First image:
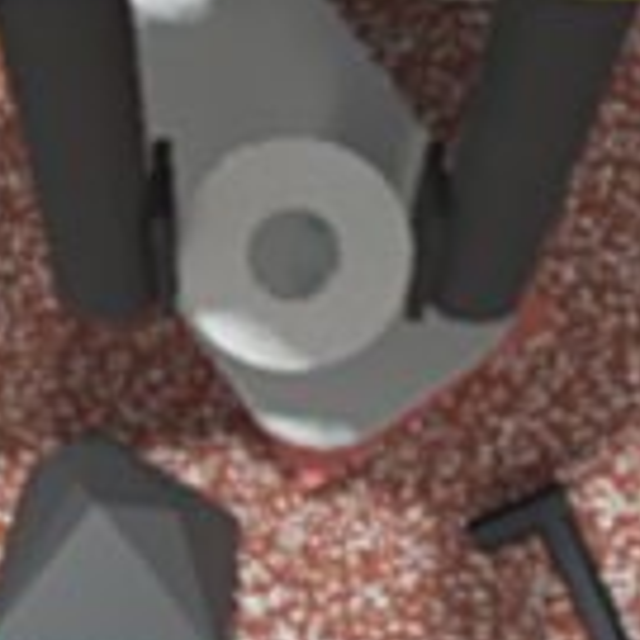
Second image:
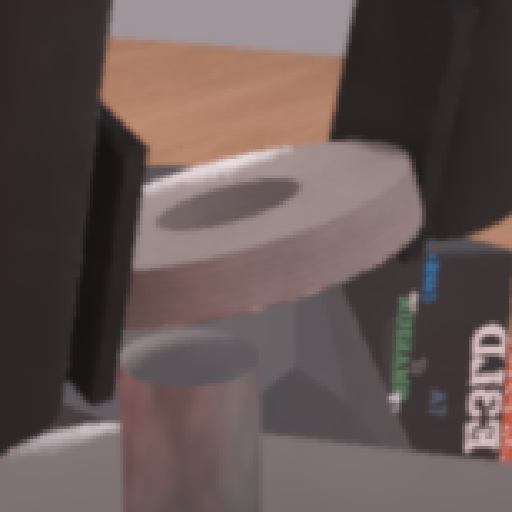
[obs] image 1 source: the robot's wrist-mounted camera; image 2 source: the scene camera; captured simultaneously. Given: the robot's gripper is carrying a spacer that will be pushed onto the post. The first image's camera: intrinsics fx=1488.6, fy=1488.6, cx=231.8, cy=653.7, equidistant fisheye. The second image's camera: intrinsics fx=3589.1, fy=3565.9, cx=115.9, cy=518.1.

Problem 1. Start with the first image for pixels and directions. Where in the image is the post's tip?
(330, 268)
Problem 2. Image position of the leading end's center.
(292, 249)
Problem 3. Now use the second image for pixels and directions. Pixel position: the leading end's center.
(243, 263)
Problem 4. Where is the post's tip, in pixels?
(188, 357)
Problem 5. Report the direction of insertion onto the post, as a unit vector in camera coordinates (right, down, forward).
[0.03, 0.90, 0.44]
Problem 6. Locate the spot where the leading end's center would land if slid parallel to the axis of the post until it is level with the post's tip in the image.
(244, 351)
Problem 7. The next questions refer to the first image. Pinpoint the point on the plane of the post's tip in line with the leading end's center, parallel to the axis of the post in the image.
(297, 255)
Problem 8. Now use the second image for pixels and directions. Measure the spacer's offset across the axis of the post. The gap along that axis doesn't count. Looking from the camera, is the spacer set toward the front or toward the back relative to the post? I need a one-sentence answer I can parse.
It is set toward the back.
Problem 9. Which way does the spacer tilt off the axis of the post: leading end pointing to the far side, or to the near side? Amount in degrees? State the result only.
Near side, 7°
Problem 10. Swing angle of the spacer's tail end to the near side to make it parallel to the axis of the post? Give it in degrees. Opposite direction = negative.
7
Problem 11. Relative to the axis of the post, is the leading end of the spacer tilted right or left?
Right
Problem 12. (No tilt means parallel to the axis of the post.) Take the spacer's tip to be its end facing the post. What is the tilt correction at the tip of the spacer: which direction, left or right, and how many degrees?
Left, 14°
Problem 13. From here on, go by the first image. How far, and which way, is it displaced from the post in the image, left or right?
4 mm left
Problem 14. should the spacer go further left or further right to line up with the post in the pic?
further right
